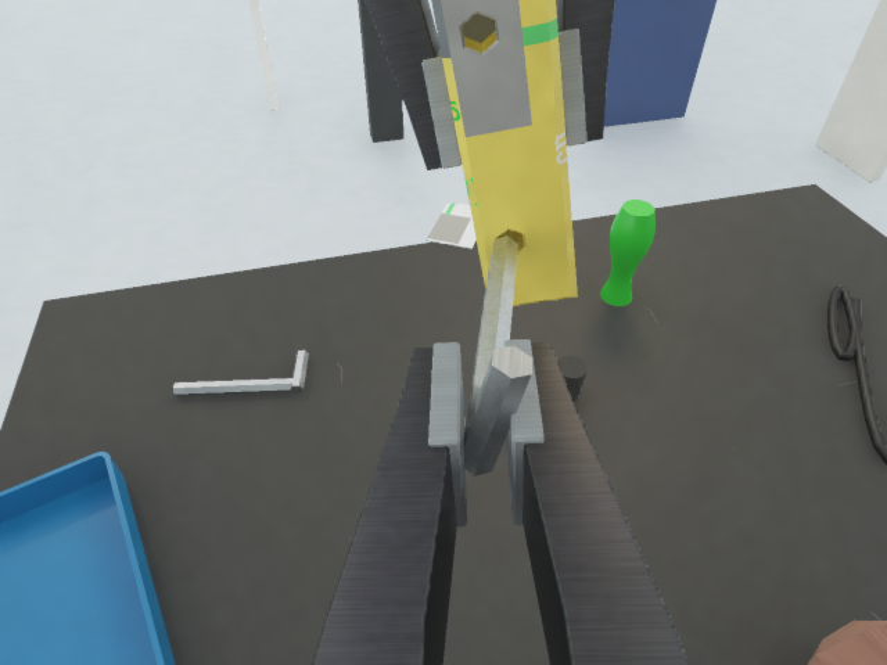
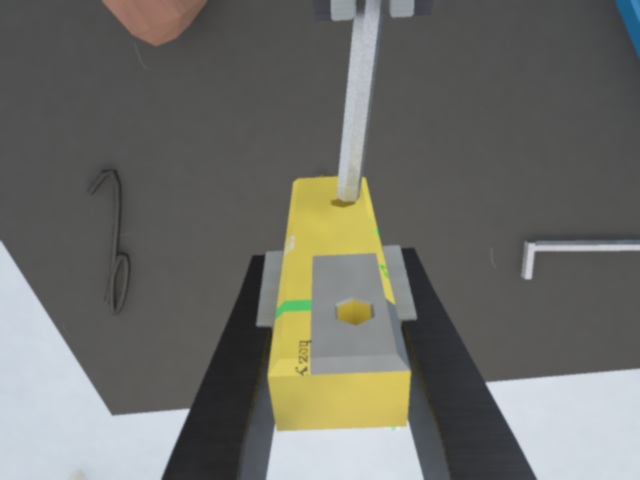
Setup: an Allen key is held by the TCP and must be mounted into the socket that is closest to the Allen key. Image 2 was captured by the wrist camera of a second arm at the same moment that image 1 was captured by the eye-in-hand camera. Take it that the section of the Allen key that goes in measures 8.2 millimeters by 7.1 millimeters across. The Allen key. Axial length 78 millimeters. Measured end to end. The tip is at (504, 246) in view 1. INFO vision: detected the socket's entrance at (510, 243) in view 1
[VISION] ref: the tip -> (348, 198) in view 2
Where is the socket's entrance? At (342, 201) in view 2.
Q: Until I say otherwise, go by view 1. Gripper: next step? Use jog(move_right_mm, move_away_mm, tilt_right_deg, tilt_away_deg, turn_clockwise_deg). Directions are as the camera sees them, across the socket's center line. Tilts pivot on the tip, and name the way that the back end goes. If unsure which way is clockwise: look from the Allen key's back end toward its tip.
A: jog(1.8, -0.1, 7, -2, -22)
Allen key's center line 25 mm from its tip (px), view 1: (498, 298)
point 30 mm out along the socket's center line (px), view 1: (518, 303)
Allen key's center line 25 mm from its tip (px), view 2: (356, 125)
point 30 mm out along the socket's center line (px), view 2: (339, 112)
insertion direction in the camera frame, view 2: [0.06, 0.86, 0.50]
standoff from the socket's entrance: 0.8 mm
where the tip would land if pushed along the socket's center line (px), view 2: (348, 200)
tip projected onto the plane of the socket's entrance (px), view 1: (504, 244)
